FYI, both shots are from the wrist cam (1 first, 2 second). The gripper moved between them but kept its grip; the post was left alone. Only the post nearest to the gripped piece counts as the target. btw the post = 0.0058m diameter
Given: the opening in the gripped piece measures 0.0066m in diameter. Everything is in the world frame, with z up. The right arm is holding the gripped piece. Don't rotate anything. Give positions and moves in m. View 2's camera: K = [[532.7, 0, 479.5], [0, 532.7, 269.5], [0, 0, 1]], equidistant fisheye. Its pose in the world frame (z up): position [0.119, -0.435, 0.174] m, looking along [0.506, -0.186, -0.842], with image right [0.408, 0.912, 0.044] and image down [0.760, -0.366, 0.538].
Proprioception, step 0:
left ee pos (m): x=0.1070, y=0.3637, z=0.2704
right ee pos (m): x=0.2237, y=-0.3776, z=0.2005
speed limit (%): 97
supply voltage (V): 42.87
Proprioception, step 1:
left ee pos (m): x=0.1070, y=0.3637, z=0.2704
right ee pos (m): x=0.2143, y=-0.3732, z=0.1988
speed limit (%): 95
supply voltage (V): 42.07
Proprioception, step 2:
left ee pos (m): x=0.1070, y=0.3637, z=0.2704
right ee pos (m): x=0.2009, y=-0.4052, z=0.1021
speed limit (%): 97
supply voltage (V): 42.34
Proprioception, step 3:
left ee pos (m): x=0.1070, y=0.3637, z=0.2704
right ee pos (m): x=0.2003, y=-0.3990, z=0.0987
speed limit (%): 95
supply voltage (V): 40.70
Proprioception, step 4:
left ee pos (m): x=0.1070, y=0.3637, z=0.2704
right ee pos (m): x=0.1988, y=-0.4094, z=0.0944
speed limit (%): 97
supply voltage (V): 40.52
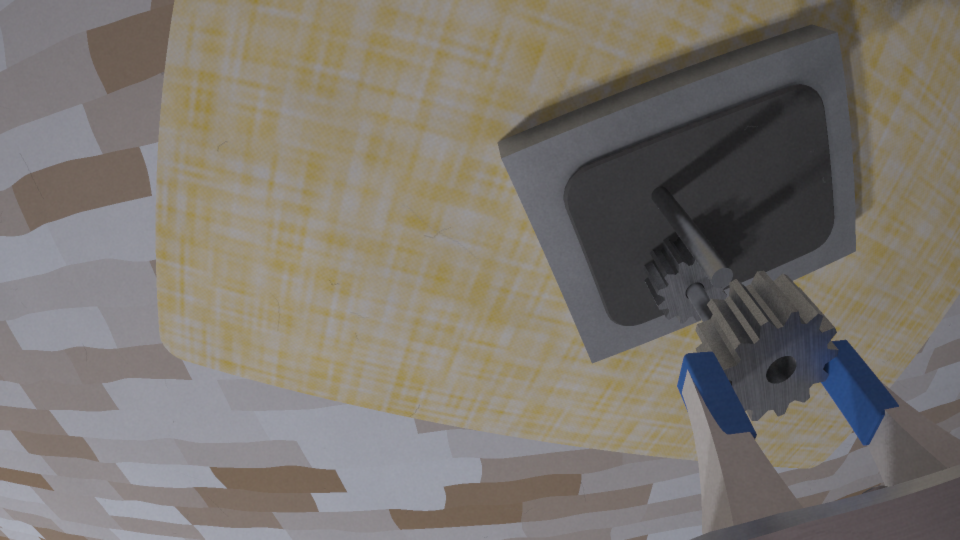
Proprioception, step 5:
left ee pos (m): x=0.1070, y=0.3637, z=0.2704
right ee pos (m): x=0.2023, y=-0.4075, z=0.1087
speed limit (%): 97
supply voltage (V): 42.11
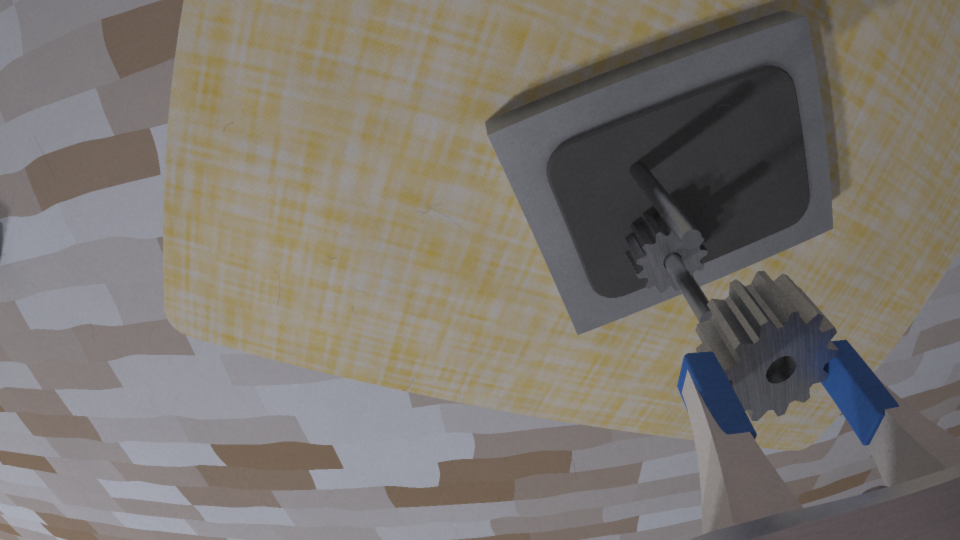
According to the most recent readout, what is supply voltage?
42.11 V
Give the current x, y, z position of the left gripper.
x=0.1070, y=0.3637, z=0.2704
